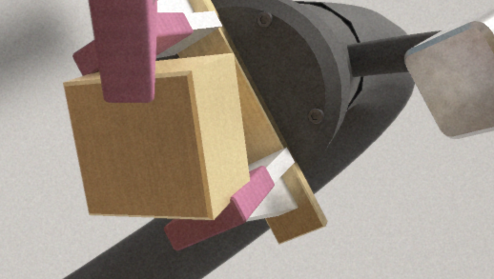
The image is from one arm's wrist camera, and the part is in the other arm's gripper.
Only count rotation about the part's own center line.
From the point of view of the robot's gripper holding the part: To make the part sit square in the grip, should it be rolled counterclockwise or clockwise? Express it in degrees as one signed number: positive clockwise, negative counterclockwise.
23
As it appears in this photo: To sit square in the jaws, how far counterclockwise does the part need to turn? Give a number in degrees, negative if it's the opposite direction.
23
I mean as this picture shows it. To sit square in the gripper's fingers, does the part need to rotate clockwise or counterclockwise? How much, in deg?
Counterclockwise, 23°
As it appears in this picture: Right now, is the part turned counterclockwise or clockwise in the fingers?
Clockwise
